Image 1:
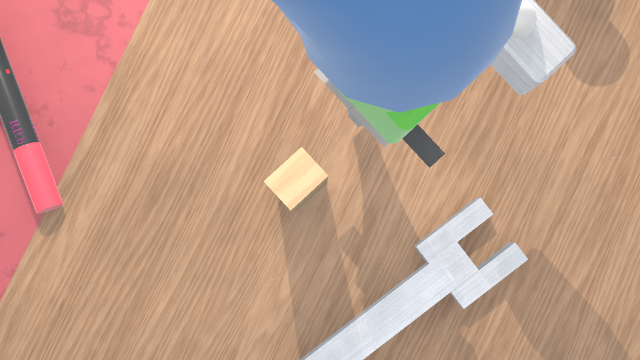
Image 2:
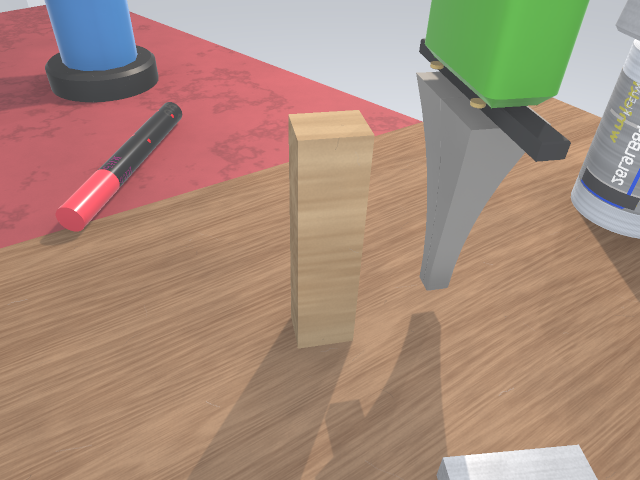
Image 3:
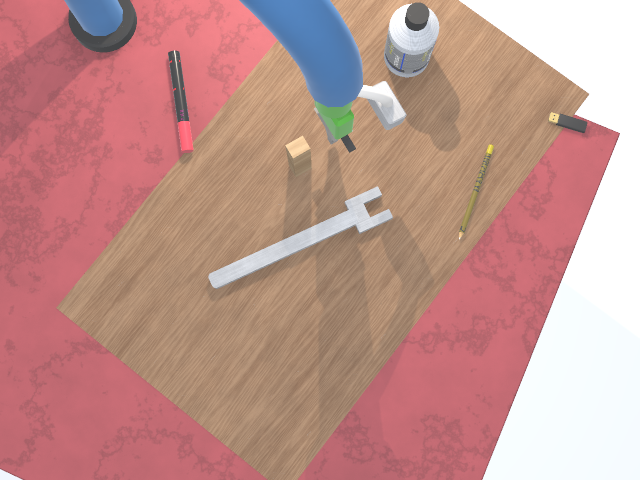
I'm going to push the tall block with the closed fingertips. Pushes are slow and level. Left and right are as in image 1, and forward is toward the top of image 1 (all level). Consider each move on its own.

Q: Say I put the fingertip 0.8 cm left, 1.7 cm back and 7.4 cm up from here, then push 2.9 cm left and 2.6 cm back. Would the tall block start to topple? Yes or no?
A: Yes

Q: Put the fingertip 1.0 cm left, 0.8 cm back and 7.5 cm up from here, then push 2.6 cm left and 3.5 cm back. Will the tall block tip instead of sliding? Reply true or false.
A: true

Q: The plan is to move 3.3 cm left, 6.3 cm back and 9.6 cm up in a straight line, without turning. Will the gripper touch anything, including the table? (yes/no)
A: yes

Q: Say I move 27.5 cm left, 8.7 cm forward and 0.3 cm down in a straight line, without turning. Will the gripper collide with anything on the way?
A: Yes
